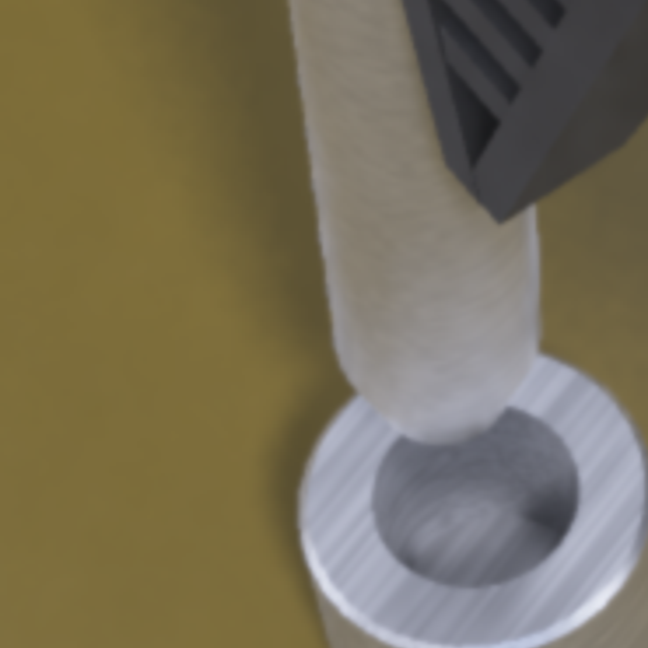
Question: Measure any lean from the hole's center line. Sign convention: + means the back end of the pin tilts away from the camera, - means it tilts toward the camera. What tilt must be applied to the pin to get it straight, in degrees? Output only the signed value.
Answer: +5
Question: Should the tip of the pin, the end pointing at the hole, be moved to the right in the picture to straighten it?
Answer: Yes
